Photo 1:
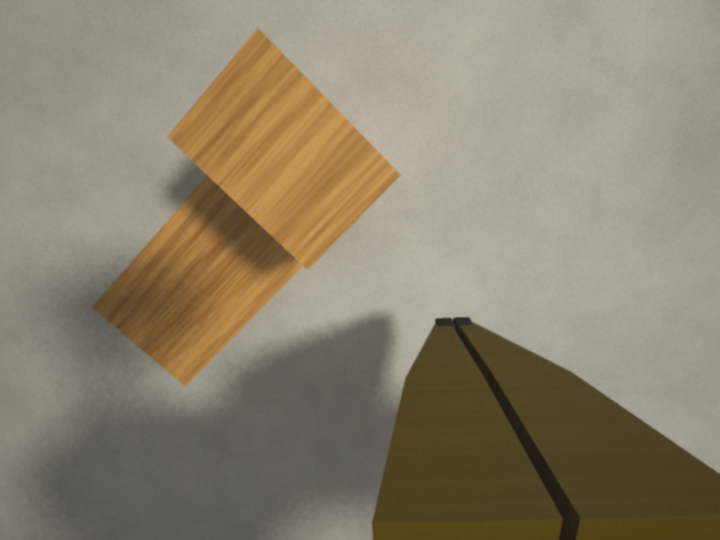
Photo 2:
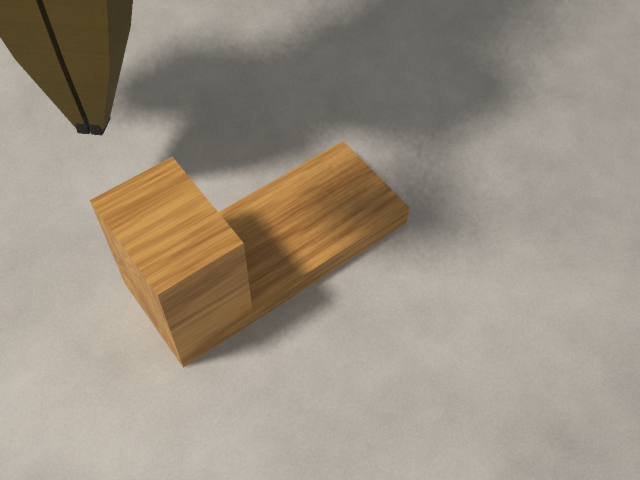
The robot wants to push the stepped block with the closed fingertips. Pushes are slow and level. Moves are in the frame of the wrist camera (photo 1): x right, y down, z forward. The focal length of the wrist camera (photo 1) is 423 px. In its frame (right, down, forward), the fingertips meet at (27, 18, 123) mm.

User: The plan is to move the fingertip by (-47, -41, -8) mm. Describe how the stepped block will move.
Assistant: It slides, and turns counterclockwise by about 20° (seen from above).

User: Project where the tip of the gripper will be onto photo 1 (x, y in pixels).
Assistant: (284, 189)

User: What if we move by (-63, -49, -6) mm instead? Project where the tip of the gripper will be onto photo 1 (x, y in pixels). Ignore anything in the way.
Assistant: (227, 159)

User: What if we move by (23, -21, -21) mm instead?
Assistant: (566, 259)
